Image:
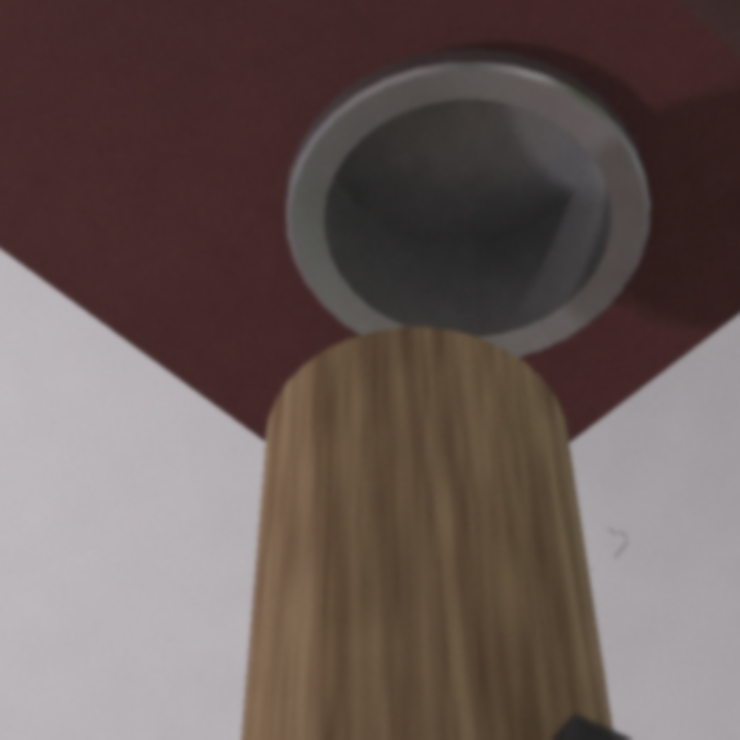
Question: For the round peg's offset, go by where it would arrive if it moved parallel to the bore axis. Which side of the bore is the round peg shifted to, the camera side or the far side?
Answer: The far side, 7 mm.
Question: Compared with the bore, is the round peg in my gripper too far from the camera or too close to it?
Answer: It's too far from the camera.
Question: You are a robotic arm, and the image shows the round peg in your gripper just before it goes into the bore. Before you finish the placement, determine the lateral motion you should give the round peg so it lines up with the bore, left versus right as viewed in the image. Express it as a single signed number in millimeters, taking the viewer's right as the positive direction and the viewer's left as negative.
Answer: +5 mm
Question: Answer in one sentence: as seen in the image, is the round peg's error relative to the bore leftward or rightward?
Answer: Its error is leftward.
